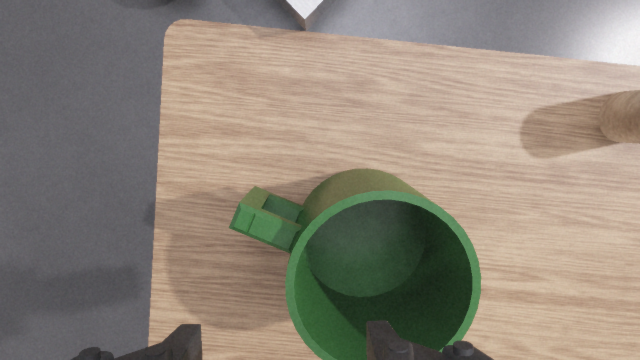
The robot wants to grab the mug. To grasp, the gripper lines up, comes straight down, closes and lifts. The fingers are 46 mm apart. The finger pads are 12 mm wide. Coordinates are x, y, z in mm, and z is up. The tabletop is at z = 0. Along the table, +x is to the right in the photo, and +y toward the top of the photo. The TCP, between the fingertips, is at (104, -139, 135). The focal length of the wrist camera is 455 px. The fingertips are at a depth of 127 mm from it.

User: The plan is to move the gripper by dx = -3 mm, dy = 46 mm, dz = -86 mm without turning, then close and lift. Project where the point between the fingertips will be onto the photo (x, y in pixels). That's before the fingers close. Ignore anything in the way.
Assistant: (289, 154)

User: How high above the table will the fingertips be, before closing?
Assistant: 49 mm

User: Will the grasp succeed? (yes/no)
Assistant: no

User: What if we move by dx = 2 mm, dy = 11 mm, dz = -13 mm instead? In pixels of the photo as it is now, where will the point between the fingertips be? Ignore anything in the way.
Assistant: (292, 287)

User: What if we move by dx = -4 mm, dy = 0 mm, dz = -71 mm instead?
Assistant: (286, 263)
